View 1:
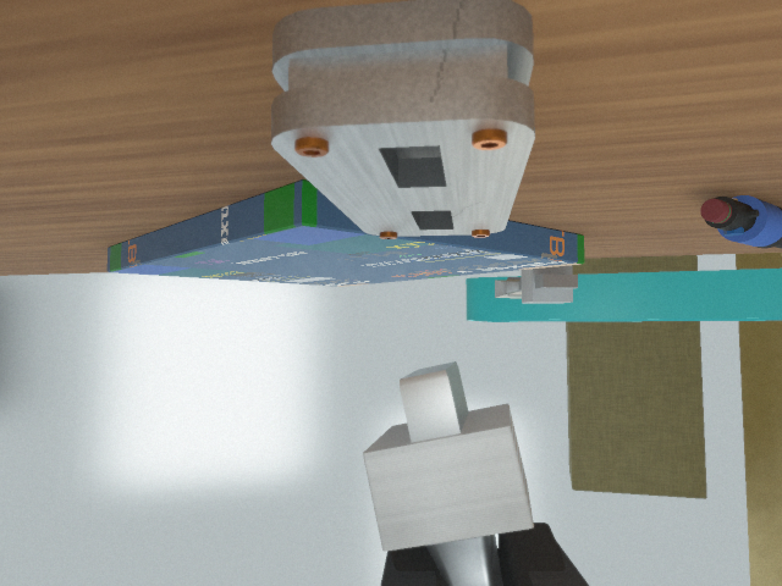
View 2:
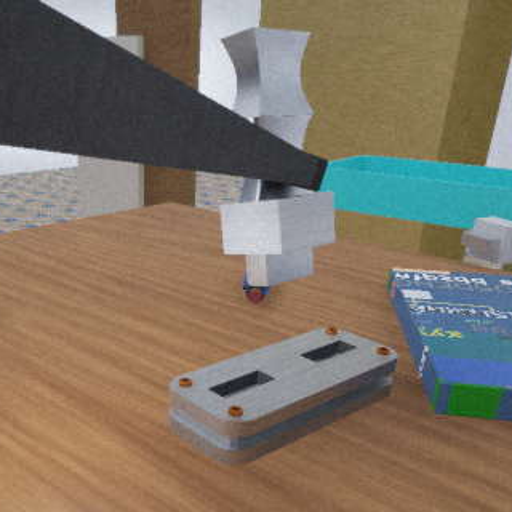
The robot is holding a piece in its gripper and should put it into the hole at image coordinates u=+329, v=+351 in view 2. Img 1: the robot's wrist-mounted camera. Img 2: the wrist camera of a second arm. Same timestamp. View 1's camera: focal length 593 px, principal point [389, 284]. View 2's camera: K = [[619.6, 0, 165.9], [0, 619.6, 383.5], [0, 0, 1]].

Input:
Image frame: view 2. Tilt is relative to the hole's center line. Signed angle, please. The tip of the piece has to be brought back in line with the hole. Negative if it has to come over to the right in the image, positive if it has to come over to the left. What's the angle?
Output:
10°
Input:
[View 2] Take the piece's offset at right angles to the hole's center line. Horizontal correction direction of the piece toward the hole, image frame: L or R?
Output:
R
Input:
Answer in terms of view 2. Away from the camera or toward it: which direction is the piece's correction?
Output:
Away from the camera.
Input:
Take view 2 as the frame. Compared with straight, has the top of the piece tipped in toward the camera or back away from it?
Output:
It has tipped 8 degrees back away from the camera.
